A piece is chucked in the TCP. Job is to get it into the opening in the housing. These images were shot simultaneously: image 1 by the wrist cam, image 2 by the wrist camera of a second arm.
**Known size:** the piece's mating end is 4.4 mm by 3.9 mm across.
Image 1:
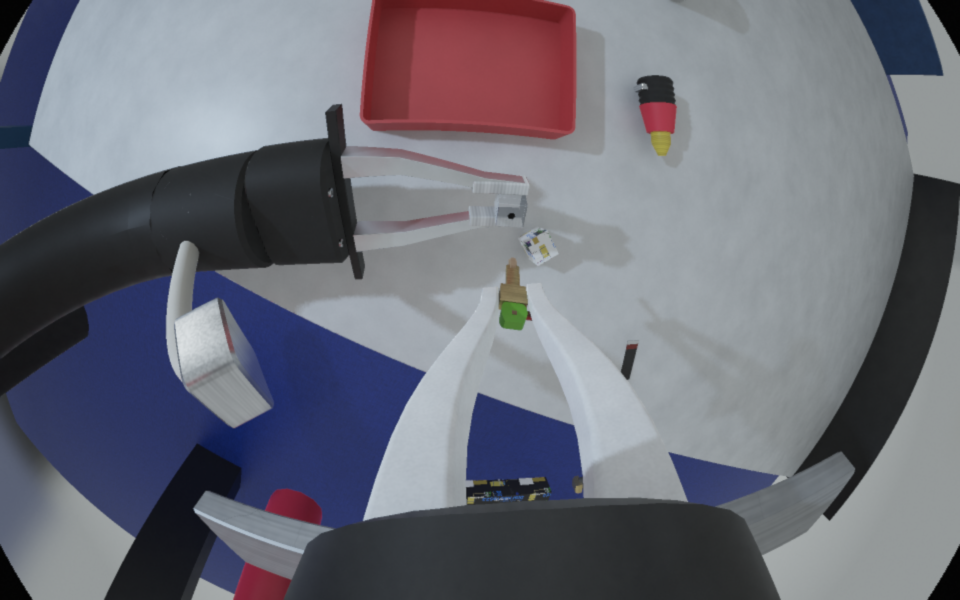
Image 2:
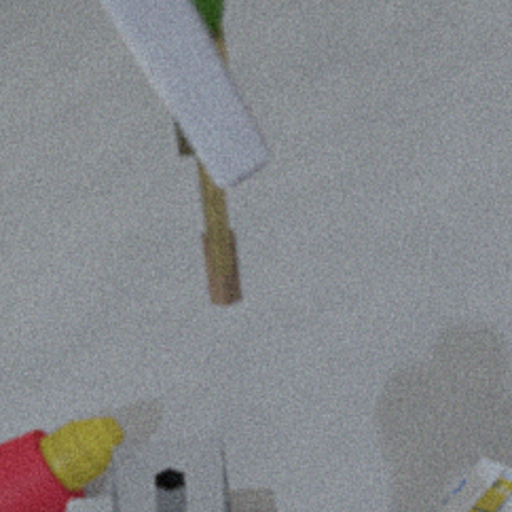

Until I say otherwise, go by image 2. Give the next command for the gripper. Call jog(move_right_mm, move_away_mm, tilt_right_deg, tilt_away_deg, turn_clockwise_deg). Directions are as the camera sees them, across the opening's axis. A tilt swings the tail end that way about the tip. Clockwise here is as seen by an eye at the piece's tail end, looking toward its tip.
jog(-8.0, -0.3, 5, 4, -1)

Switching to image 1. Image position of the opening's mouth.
(511, 216)

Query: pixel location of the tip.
(512, 260)

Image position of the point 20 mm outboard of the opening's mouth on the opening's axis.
(513, 237)

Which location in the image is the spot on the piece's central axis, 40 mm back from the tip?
(513, 316)

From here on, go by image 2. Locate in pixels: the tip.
(225, 296)

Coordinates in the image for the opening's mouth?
(169, 479)

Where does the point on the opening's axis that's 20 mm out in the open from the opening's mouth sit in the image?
(162, 361)

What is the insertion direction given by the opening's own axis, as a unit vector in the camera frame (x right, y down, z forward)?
[0.02, 0.77, 0.64]

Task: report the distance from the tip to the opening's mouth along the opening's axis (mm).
28.9 mm

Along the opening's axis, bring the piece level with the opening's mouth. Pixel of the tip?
(228, 475)

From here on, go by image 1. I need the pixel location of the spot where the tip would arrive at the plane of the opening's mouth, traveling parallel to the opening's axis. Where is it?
(509, 227)

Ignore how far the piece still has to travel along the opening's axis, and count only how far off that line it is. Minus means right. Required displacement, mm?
-1.9 mm

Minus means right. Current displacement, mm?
1.9 mm
